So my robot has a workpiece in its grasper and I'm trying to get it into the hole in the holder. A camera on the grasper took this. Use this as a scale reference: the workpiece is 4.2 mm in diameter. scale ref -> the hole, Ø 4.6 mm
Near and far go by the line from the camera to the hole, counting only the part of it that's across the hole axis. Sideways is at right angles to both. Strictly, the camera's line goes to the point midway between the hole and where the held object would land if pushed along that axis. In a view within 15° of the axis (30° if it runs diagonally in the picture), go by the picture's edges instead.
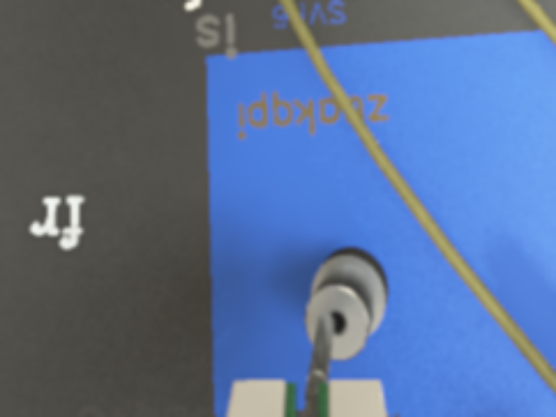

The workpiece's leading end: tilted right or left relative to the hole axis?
Left
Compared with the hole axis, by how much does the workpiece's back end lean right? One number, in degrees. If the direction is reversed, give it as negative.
7.2
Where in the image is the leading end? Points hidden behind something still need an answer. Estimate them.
(325, 322)
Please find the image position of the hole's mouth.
(336, 323)
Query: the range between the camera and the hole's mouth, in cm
19.2 cm
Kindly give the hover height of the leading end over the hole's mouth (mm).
0.4 mm
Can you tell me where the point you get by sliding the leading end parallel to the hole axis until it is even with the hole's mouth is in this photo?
(326, 321)
